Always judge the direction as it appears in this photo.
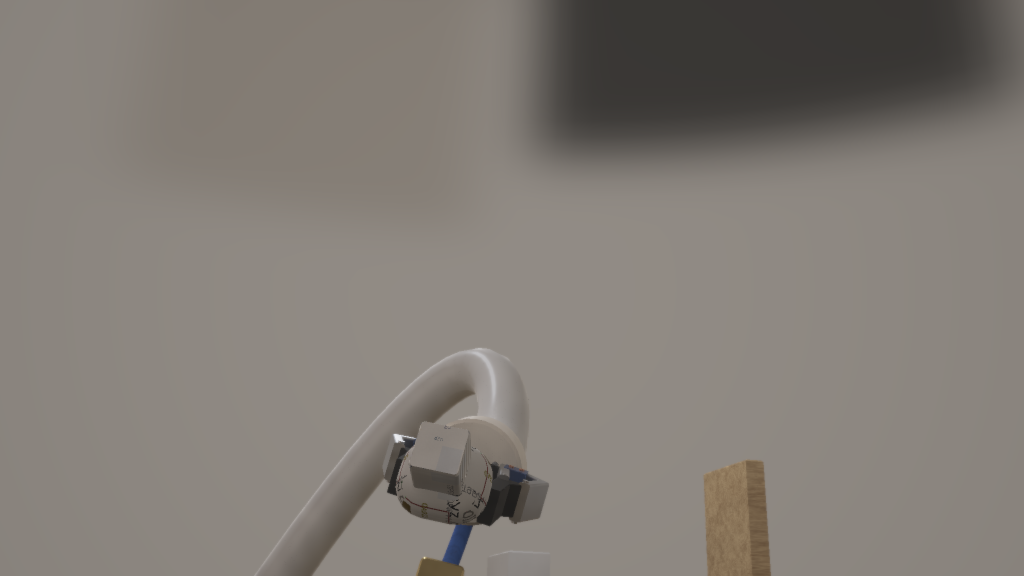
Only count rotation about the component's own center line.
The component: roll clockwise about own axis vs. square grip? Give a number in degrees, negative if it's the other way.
-5.2
